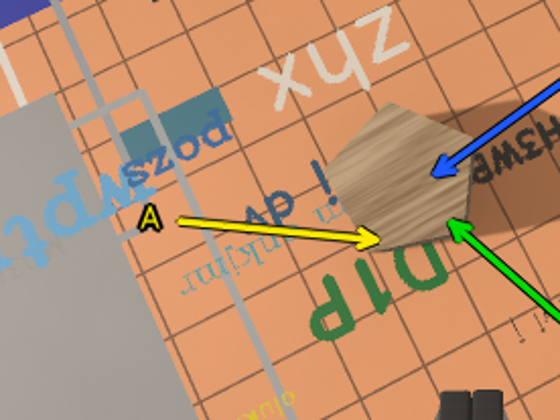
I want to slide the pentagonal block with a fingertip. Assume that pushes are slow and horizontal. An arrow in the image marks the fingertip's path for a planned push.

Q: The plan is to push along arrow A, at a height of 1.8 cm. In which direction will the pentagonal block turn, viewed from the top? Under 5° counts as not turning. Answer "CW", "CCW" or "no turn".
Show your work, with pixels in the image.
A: The push goes from (180, 221) to (375, 240).
In the image, it goes mostly right.
The center of mass is at (409, 182). Projected to the push's height, it's at (405, 179).
The push's line passes below the center of mass.
Pushing right, below the center of mass, turns it counterclockwise.
Answer: CCW
